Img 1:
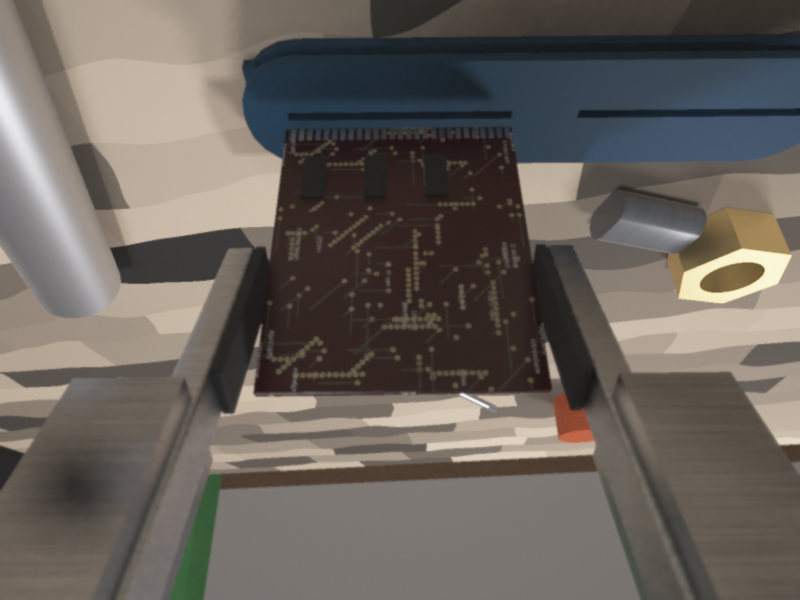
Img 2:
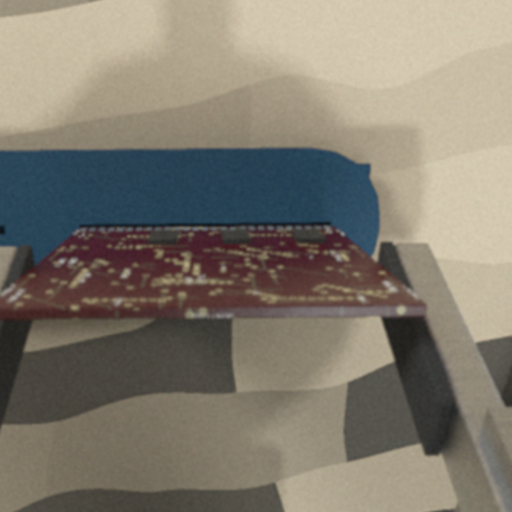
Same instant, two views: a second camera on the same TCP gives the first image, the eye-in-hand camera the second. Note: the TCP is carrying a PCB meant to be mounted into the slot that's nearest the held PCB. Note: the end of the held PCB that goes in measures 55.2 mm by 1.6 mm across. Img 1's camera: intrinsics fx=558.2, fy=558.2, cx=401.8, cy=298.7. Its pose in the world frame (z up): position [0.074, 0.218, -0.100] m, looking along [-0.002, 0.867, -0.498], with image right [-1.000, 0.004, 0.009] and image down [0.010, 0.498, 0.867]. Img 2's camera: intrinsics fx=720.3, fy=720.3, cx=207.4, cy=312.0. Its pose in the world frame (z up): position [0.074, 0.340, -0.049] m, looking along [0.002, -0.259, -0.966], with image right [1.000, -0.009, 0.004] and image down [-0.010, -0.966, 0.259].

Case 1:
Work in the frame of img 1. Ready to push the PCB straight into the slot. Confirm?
Yes. It's lined up and straight, so push it straight in.
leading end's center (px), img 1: (398, 129)
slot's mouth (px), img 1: (399, 115)
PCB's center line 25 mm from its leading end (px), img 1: (400, 209)
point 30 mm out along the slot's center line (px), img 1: (400, 210)
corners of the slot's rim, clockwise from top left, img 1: (286, 112), (512, 110), (511, 118), (288, 120)
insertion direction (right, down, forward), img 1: [-0.01, -0.87, 0.50]
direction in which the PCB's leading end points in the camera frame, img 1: [-0.01, -0.87, 0.50]
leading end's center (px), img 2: (206, 230)
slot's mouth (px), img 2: (205, 228)
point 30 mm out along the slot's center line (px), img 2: (205, 252)
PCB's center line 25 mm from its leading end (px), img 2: (206, 251)
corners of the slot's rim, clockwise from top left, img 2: (79, 224), (331, 221), (331, 233), (79, 235)
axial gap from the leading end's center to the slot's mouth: 0.005 m
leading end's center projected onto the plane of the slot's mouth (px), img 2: (206, 227)
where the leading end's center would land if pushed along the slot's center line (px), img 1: (398, 116)
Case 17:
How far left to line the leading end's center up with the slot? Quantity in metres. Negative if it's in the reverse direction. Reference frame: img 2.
0.000
